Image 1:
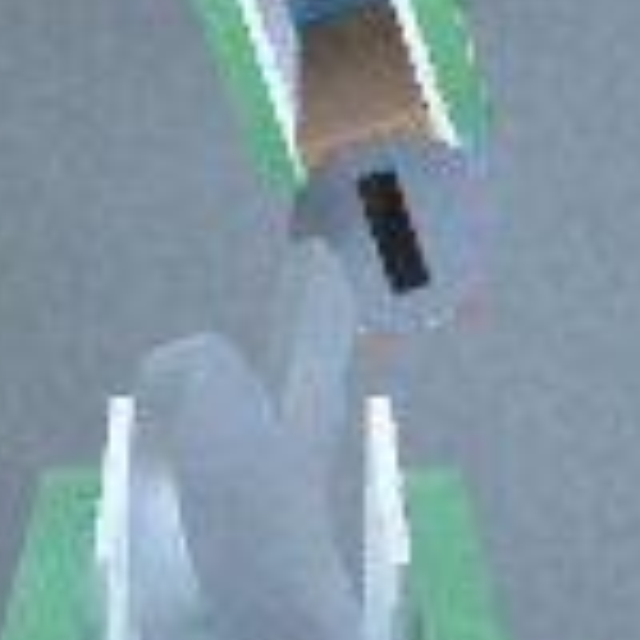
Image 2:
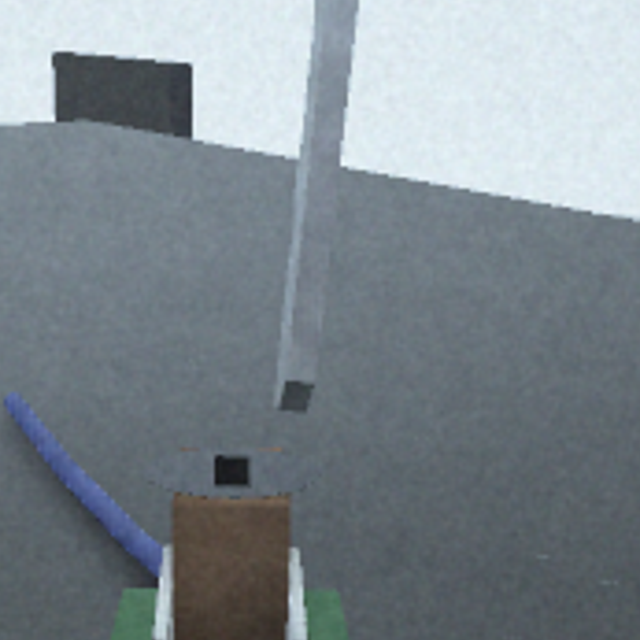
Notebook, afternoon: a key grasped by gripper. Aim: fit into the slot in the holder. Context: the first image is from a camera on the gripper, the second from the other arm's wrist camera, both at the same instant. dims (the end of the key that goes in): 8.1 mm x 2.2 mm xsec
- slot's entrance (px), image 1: (393, 232)
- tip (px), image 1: (330, 280)
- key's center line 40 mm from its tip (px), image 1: (273, 560)
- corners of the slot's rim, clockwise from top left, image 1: (353, 179), (393, 166), (431, 284), (392, 296)
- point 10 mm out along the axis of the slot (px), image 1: (397, 283)
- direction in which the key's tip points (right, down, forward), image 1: [0.12, -0.47, 0.87]
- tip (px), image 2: (290, 407)
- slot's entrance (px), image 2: (232, 471)
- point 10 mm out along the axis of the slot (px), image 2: (233, 345)
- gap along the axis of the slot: 5.2 mm
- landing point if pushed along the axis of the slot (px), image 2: (288, 471)
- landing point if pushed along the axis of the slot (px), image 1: (329, 254)
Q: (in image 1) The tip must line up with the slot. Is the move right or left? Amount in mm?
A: right, 4.3 mm
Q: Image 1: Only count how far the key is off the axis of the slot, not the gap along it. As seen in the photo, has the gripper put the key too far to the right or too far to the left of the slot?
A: It has put it too far to the left.
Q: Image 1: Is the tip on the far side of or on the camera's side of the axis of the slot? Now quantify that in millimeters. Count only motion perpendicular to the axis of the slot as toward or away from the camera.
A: far side, 1.3 mm
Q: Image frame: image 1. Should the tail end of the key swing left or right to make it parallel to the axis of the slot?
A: right
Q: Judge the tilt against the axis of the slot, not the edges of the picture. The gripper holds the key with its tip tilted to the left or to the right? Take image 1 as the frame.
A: The tip is tilted to the right.
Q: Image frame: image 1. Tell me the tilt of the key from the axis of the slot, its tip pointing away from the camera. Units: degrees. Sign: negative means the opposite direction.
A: -1
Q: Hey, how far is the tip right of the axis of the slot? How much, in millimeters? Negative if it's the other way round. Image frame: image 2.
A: +4.5
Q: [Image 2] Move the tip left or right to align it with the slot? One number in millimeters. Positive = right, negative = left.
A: -4.5
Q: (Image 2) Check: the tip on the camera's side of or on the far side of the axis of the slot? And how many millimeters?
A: far side, 0.2 mm
